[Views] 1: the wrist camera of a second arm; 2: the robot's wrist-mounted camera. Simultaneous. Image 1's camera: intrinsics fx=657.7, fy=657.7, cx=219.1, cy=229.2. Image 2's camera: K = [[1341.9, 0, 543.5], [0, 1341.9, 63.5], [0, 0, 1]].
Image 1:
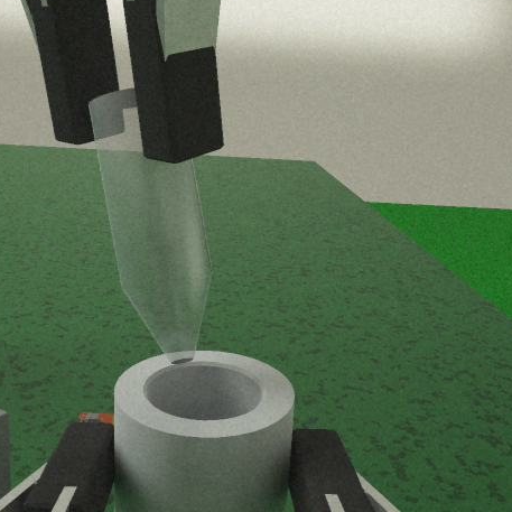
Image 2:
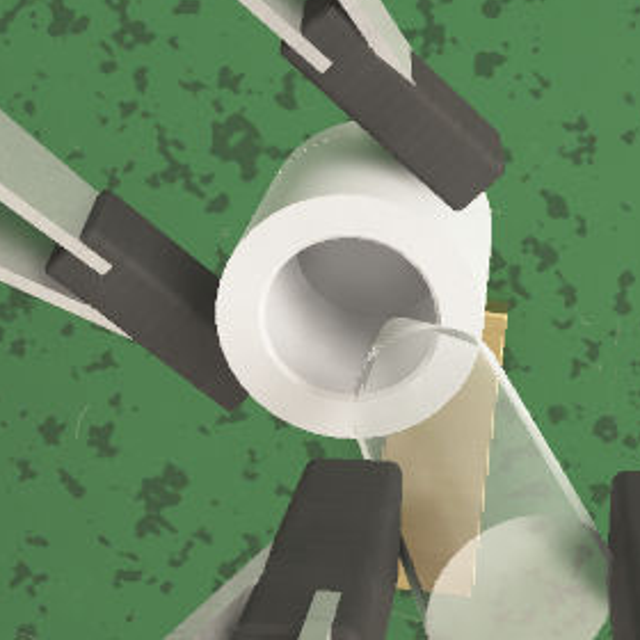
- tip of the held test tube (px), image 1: (182, 361)
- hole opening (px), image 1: (204, 388)
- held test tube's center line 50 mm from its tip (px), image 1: (136, 106)
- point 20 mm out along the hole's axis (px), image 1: (208, 287)
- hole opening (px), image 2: (349, 319)
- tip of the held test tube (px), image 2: (397, 333)
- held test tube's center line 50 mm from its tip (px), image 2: (518, 590)
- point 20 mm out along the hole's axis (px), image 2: (324, 400)
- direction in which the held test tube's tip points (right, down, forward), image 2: [-0.32, -0.28, 0.91]
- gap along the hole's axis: 3 mm
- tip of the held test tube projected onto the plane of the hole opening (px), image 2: (400, 321)
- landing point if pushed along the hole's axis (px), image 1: (181, 376)
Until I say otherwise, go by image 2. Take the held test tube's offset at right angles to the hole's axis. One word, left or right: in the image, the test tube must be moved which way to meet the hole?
left
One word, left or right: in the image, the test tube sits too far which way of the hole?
right
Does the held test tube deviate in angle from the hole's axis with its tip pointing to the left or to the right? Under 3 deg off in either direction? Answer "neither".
left
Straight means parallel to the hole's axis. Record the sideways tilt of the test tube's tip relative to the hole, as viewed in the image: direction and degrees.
Left, 18°
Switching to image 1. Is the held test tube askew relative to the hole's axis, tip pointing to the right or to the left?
right
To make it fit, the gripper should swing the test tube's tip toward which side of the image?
Left
